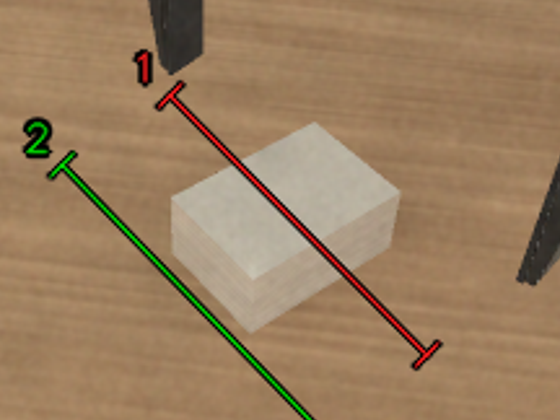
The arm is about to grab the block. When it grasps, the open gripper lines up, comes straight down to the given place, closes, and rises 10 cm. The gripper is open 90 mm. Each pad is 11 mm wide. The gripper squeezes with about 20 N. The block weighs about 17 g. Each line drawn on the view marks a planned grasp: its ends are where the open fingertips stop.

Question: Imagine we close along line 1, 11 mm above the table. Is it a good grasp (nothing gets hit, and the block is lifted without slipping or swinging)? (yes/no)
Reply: yes
